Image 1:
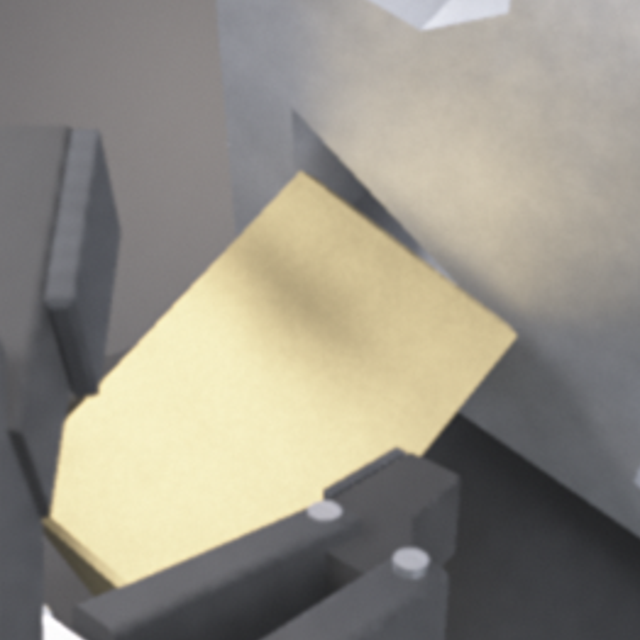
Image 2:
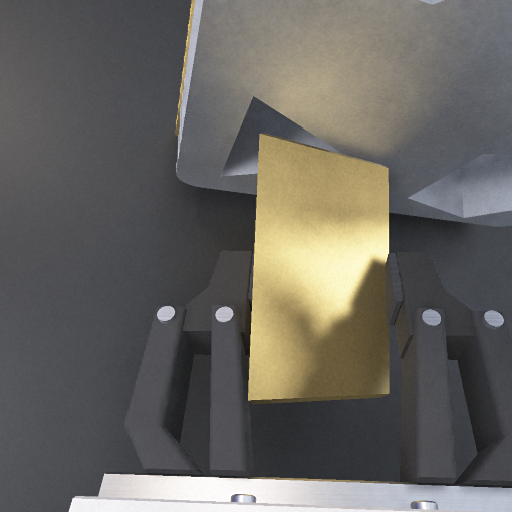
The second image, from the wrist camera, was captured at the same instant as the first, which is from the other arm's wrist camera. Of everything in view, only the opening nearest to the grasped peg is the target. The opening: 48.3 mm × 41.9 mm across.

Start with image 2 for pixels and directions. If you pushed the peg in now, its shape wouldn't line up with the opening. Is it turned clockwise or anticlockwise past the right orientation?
It's turned anticlockwise past it.
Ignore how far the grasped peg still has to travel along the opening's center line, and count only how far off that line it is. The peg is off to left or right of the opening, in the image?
Right
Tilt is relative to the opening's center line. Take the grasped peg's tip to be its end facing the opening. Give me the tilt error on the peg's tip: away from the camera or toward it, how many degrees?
Toward the camera, 3°
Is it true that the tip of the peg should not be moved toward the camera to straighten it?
Yes
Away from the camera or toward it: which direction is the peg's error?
Away from the camera.
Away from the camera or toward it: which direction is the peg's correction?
Toward the camera.
